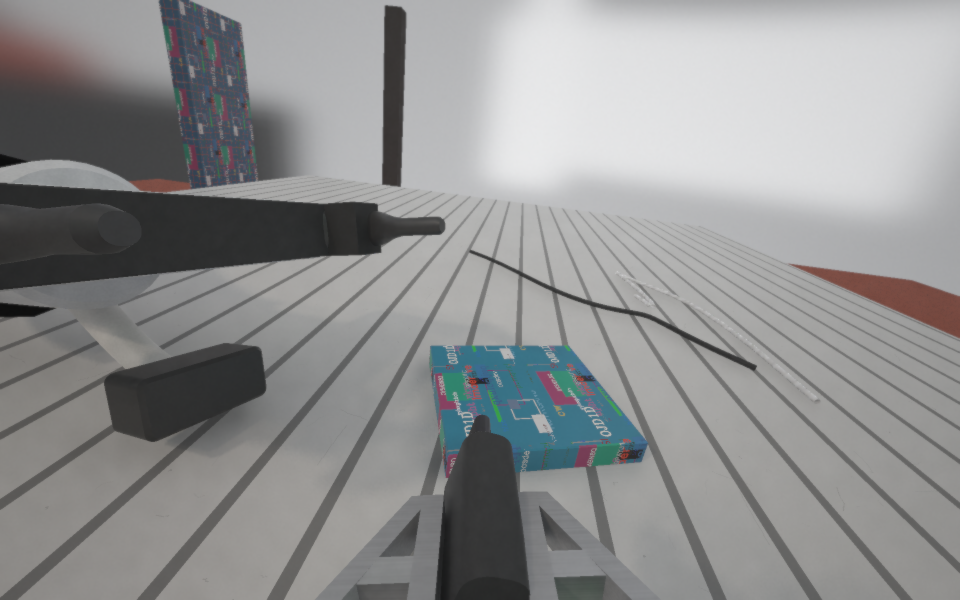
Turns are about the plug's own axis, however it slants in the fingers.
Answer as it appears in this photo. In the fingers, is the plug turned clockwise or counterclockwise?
clockwise
